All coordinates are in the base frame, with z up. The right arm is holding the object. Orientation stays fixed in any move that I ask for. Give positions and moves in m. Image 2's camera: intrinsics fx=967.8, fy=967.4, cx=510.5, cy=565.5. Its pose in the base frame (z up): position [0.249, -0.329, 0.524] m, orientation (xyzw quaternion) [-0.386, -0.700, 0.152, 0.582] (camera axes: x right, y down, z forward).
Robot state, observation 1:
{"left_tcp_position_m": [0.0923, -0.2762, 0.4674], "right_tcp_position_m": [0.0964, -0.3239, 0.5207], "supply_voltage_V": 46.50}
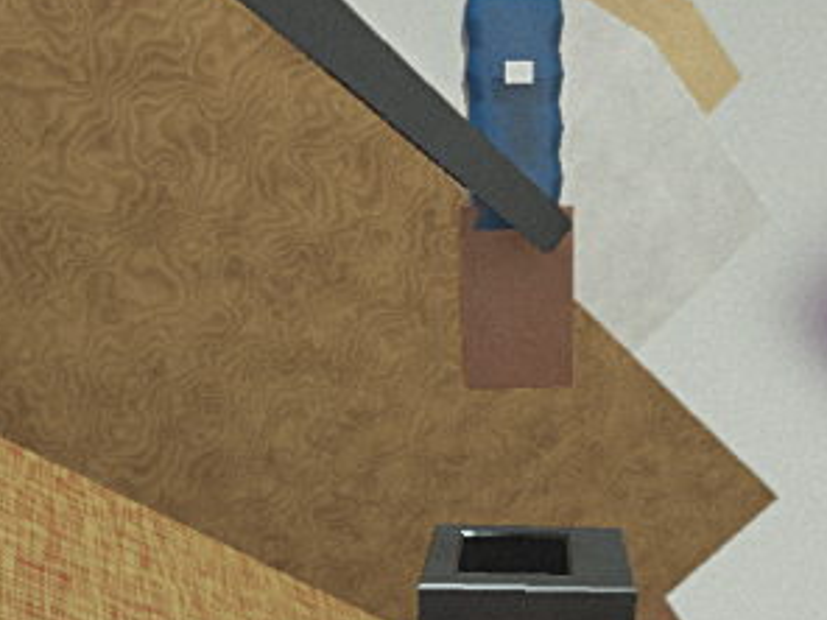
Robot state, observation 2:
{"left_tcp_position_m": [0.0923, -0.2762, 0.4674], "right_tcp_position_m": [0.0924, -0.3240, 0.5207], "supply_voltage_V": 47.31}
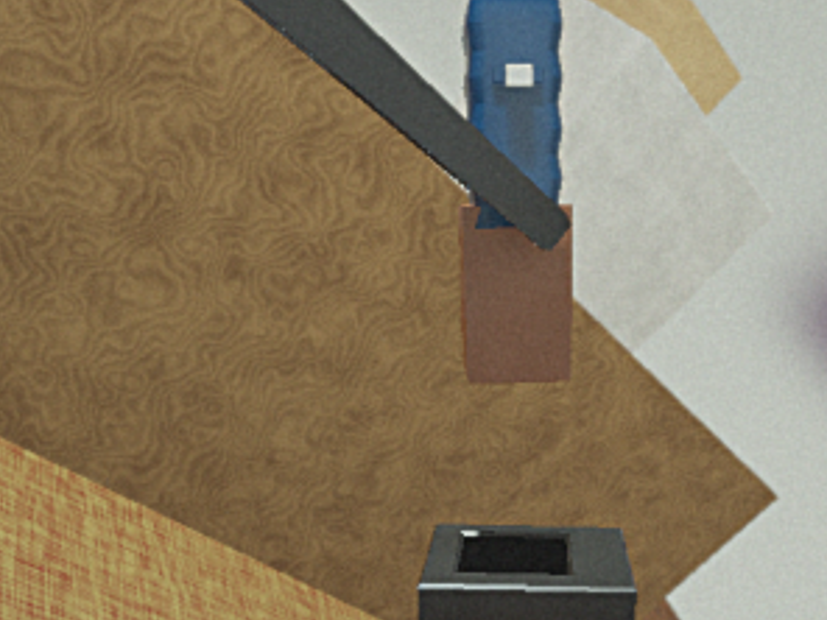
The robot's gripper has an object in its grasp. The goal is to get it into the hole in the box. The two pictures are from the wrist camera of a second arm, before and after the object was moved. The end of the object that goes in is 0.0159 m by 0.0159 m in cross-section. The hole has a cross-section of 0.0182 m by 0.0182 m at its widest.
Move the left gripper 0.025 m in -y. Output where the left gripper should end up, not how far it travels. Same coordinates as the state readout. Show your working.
Now at [0.0923, -0.2762, 0.4674]
Move by [0.0000, -0.0250, 0.0000]
x: 0.0923 + 0.0000 = 0.0923
y: -0.2762 - 0.0250 = -0.3012
z: 0.4674 + 0.0000 = 0.4674
Answer: [0.0923, -0.3012, 0.4674]

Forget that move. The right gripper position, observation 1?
[0.0964, -0.3239, 0.5207]
